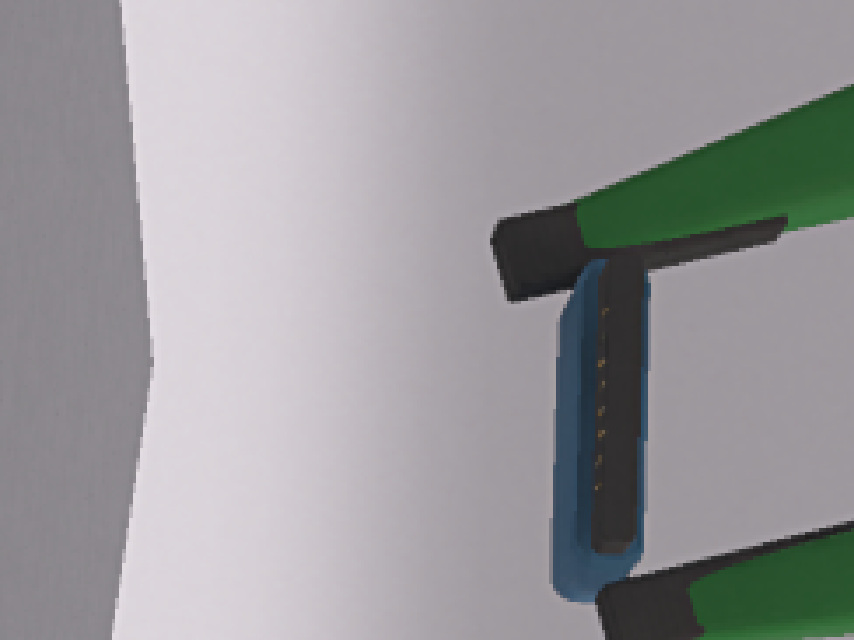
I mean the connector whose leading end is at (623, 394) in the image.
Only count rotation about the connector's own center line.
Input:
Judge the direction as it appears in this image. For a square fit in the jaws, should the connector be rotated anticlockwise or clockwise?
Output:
Anticlockwise
